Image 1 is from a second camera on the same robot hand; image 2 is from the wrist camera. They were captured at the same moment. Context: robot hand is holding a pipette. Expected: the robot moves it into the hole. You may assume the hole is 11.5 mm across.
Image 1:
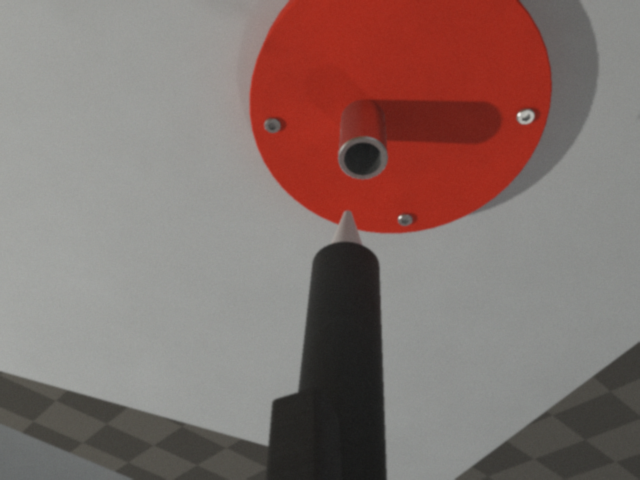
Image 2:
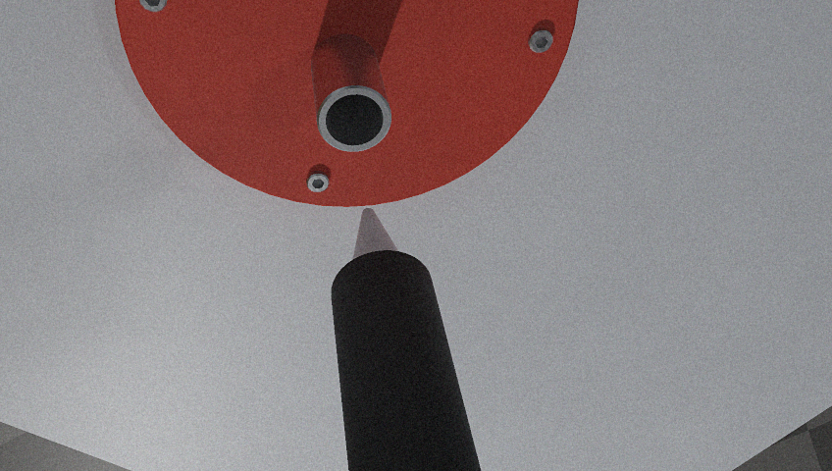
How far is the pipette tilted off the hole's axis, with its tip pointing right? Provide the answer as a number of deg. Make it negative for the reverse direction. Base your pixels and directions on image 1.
0
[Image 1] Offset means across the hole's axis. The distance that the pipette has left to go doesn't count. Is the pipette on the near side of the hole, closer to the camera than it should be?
No
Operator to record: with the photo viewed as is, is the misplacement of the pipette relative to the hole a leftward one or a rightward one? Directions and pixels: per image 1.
Leftward
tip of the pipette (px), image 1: x=347, y=213
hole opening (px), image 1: x=362, y=159
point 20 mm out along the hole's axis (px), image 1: x=362, y=197
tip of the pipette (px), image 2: x=368, y=212
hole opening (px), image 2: x=354, y=120
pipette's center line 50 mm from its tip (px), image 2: x=408, y=440
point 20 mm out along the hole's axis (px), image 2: x=364, y=175
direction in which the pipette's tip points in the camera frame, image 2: [-0.15, -0.60, 0.79]
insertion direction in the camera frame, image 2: [-0.15, -0.60, 0.79]
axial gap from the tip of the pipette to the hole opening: 25.9 mm
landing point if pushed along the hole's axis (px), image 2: x=354, y=138
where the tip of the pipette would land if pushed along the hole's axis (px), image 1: x=349, y=162
